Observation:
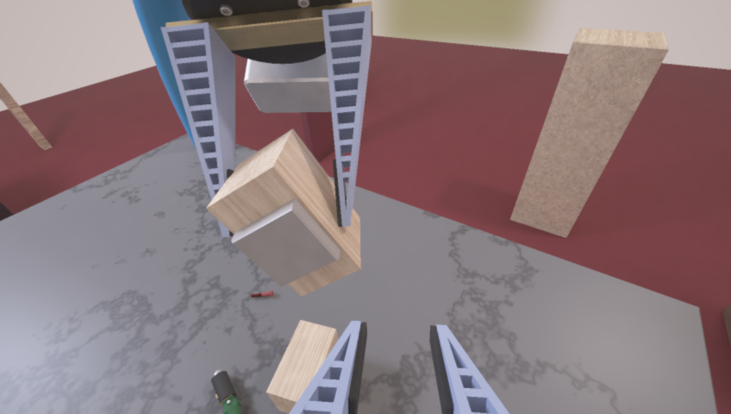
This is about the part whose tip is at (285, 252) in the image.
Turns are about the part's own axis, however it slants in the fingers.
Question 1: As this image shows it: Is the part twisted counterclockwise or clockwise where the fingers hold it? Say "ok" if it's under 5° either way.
Counterclockwise
